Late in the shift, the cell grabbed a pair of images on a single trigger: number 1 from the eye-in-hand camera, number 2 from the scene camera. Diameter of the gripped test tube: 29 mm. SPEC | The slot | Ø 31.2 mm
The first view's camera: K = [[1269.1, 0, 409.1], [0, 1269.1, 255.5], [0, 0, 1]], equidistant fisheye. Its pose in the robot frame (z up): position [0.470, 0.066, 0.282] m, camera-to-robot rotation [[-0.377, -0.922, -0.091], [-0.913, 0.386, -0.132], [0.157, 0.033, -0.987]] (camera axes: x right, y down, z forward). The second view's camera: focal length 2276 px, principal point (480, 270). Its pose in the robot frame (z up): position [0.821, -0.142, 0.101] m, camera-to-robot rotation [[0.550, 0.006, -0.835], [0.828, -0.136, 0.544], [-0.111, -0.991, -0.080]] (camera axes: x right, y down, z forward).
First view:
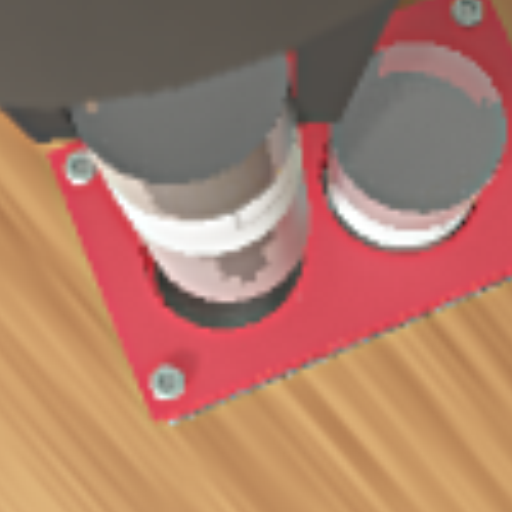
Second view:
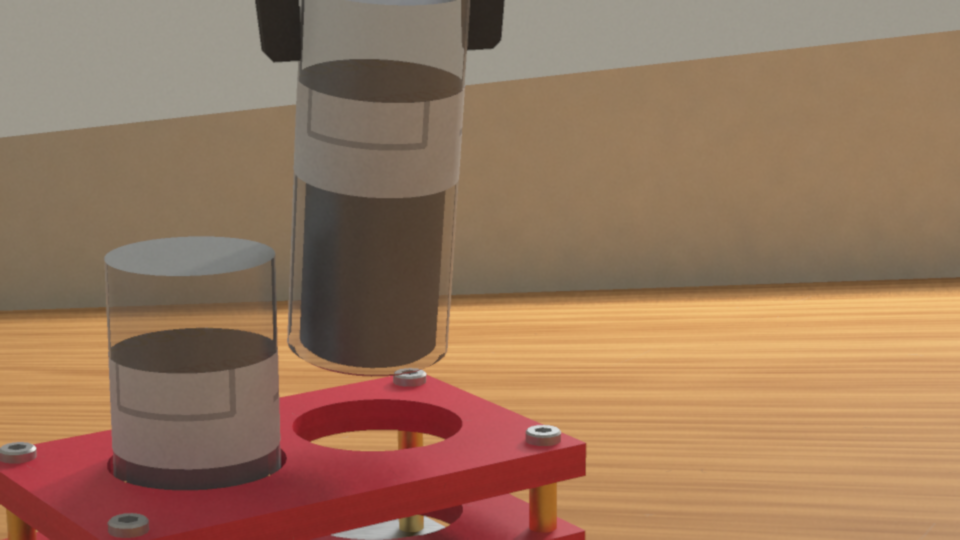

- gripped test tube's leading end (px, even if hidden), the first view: (229, 223)
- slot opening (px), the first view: (223, 247)
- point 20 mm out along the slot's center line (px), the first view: (216, 230)
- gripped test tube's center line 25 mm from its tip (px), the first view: (213, 179)
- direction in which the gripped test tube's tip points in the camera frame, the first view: [-0.03, 0.25, 0.97]
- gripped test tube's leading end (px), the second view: (367, 349)
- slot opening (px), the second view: (377, 424)
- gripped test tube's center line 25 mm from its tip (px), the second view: (374, 217)
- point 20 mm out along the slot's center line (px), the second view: (376, 318)
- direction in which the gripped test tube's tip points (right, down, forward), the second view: [-0.06, 0.94, 0.33]
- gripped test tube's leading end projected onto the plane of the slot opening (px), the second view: (368, 428)
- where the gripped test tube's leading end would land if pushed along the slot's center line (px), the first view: (233, 236)
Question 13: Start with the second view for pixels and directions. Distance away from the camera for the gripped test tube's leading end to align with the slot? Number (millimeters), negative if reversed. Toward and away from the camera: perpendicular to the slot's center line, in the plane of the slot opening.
+2
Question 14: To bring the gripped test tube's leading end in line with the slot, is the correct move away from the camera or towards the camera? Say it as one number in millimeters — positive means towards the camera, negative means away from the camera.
-2
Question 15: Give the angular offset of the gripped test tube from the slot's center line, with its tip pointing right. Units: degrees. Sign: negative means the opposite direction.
-3.6
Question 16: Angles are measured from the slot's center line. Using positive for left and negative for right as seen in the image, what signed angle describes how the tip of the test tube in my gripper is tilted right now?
3.6°
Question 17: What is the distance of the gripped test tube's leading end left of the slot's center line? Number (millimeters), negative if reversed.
+2
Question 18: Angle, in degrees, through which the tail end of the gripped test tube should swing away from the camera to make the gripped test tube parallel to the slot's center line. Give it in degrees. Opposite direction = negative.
+6.0
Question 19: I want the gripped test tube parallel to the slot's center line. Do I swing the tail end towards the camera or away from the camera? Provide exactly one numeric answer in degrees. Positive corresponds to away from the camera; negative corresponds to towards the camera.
+6.0
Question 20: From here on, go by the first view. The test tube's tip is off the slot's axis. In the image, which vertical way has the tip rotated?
Down
